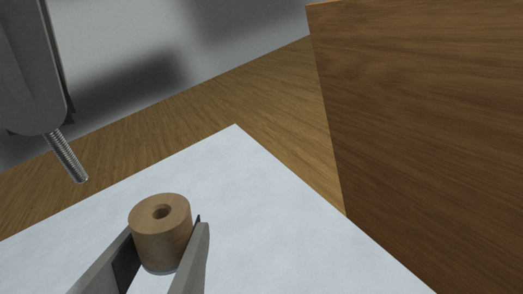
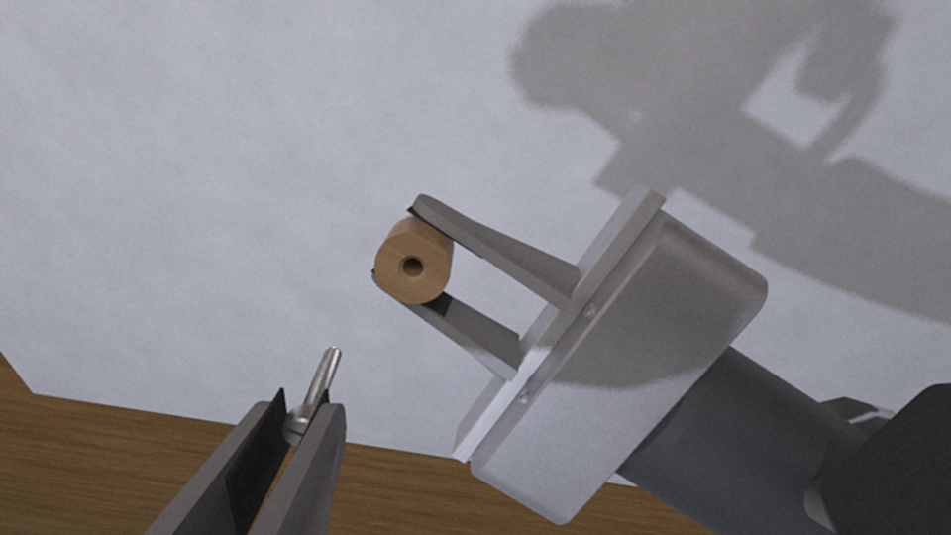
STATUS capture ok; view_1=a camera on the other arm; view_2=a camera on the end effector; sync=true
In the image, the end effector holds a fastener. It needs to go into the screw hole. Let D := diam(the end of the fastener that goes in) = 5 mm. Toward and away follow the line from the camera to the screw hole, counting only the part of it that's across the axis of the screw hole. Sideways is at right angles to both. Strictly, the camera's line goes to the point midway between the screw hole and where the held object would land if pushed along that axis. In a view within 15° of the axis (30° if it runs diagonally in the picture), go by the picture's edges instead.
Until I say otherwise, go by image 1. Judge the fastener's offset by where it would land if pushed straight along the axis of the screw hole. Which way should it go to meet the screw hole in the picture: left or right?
Right
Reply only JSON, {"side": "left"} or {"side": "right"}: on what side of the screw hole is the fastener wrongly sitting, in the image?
{"side": "left"}
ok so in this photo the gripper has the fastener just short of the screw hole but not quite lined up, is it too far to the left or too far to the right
too far to the left
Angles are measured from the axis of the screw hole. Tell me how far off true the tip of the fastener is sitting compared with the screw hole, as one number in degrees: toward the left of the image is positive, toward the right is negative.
-9°
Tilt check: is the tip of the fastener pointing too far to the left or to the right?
right
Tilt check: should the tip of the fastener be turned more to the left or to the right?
left
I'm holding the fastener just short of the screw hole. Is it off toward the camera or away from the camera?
It's off away from the camera.
